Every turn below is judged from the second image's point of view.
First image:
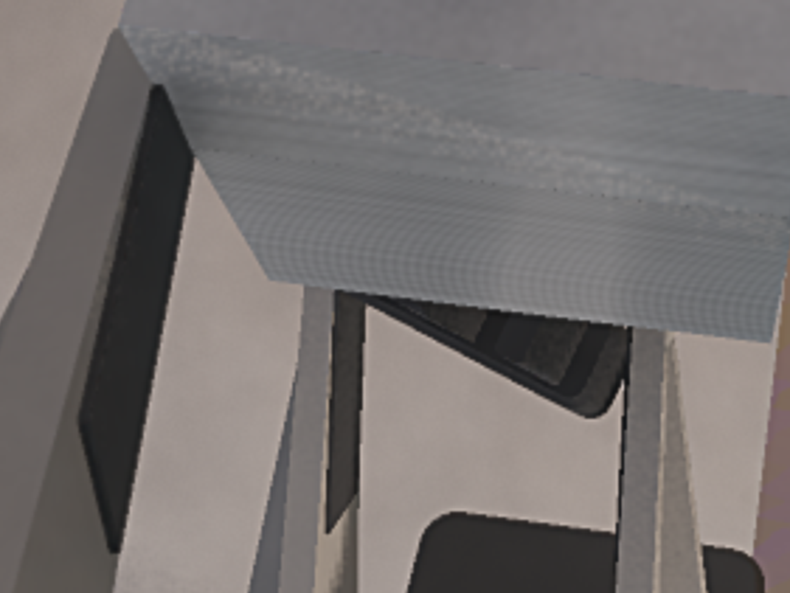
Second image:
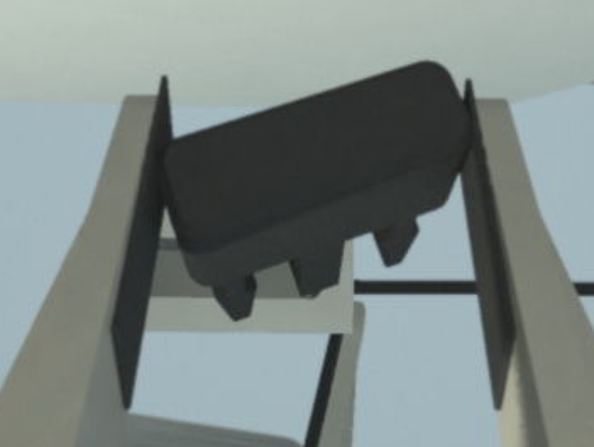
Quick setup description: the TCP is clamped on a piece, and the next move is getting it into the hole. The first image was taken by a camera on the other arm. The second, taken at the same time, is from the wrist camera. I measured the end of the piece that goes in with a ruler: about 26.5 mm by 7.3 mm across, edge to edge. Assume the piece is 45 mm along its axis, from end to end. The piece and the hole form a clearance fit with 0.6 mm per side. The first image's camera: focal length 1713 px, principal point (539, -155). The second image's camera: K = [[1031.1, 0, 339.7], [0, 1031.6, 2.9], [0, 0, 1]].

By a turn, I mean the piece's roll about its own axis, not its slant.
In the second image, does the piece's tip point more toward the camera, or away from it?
away
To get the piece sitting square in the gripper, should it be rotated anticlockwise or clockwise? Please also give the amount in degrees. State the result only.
20° clockwise
